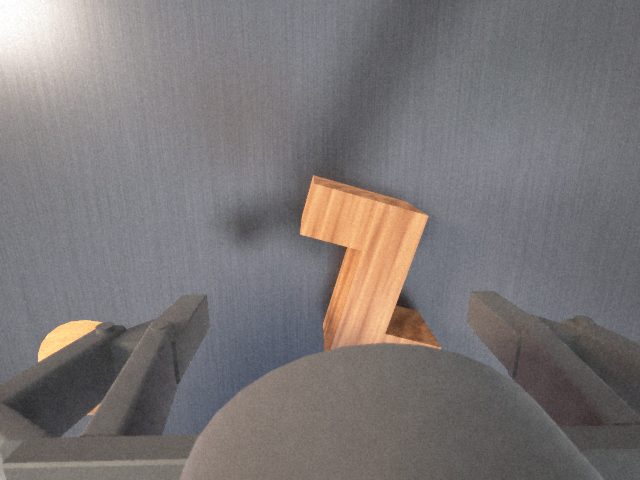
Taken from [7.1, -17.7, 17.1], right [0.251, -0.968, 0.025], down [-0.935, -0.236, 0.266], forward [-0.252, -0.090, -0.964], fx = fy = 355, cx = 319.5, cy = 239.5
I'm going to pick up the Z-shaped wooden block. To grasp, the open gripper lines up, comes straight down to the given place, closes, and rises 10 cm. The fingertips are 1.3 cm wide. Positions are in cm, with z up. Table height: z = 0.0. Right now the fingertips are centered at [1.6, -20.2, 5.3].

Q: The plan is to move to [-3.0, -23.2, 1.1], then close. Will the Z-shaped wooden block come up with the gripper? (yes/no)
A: no

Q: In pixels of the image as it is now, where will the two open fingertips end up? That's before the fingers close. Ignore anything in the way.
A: [273, 365] and [455, 362]

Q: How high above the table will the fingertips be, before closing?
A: 1.1 cm

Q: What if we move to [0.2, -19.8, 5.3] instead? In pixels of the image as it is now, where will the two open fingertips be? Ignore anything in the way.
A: [191, 341] and [445, 337]

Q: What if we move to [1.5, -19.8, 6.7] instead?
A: [185, 330] and [475, 326]

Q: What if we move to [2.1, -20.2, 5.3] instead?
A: [211, 298] and [473, 295]

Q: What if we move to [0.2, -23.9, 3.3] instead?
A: [299, 337] and [514, 334]
